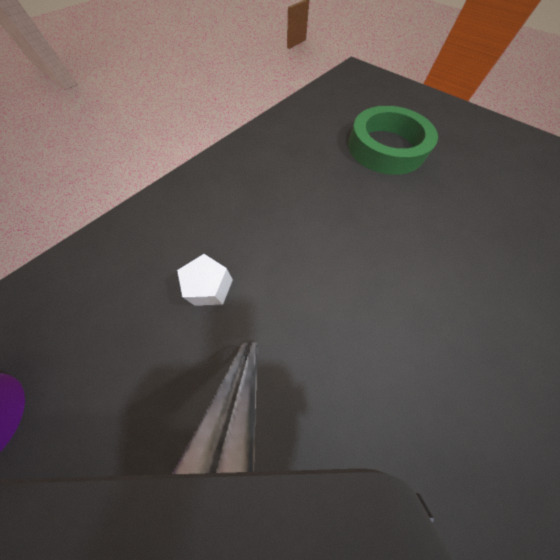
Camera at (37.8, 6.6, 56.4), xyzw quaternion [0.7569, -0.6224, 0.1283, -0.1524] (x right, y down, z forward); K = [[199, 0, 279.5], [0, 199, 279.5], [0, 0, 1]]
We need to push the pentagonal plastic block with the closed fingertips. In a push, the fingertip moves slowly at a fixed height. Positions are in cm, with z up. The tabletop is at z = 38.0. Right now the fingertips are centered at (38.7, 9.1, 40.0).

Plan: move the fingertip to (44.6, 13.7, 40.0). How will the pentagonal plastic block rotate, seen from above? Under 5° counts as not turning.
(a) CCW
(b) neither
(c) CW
a

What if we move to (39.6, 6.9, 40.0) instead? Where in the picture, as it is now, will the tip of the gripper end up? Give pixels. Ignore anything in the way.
(279, 338)

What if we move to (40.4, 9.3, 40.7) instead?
(252, 321)
